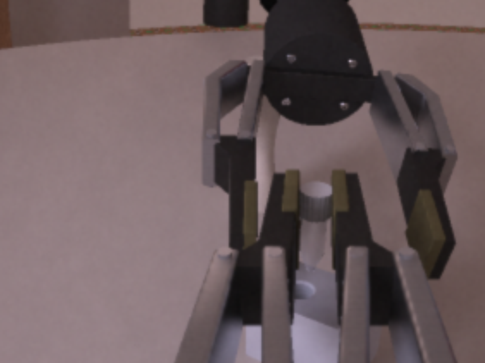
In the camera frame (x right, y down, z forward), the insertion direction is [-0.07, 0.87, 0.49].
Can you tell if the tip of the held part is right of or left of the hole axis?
Right
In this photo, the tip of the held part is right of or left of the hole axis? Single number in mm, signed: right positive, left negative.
3.7
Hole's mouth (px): [300, 289]
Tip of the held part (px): [310, 269]
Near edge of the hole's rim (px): [299, 298]
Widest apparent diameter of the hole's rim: 26 px
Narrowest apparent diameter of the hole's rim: 16 px
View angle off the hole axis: 52°
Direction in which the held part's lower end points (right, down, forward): [-0.07, 0.87, 0.49]
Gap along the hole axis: 9.2 mm
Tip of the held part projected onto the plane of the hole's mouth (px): [309, 287]
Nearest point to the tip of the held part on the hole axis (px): [301, 272]
